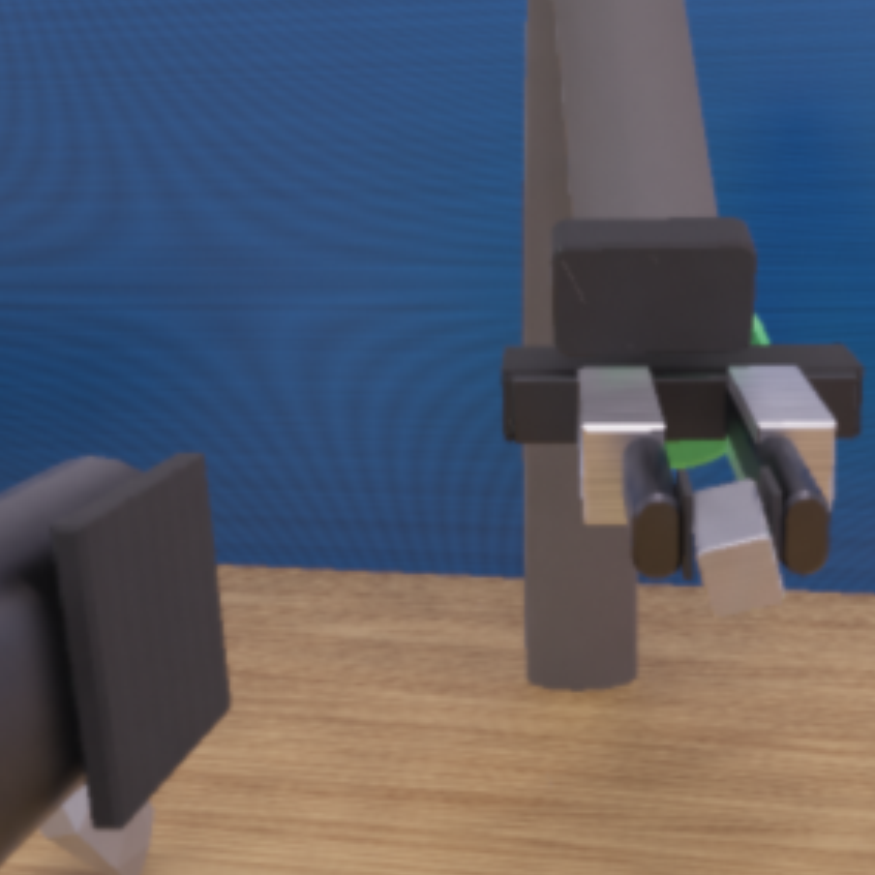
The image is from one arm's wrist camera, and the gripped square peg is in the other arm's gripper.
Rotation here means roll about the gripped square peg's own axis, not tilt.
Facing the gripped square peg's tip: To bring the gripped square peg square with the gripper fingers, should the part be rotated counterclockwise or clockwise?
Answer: Clockwise
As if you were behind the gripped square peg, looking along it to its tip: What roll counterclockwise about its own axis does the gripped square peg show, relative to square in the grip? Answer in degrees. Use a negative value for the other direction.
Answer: -14
